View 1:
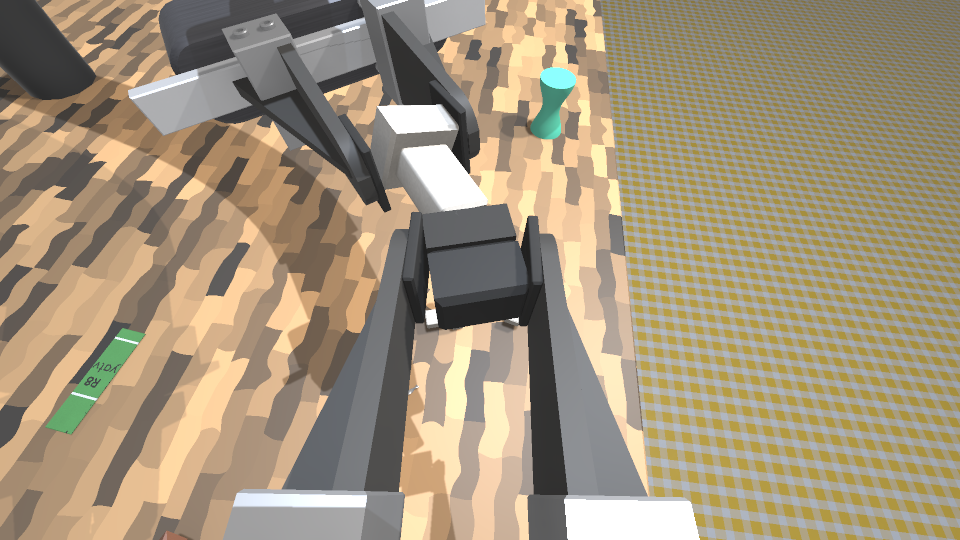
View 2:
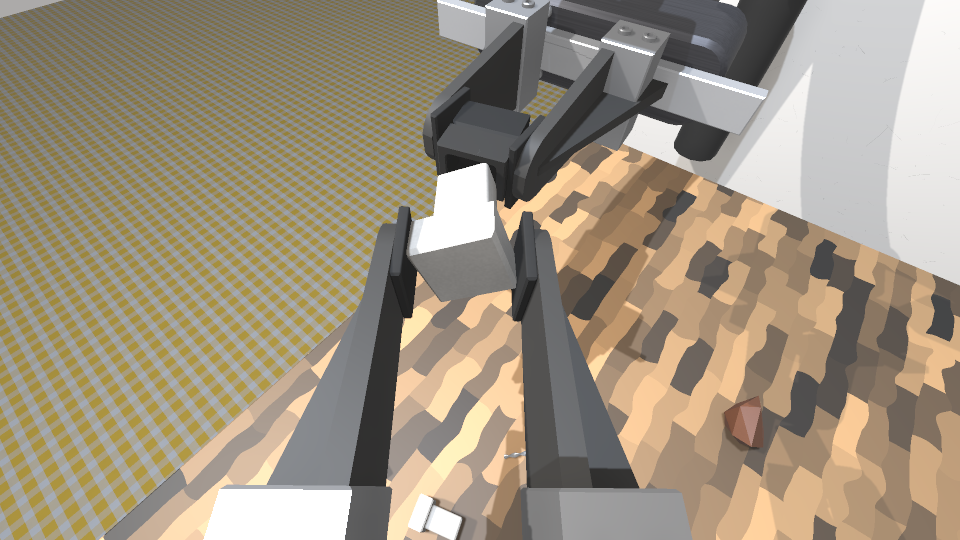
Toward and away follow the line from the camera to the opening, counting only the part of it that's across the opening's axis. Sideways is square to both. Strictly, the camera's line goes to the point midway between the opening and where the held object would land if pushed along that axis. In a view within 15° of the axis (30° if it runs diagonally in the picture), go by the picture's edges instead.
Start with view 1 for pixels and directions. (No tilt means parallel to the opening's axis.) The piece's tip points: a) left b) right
b
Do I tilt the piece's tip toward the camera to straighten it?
Yes.
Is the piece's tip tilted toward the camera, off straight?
No.
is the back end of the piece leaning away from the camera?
no
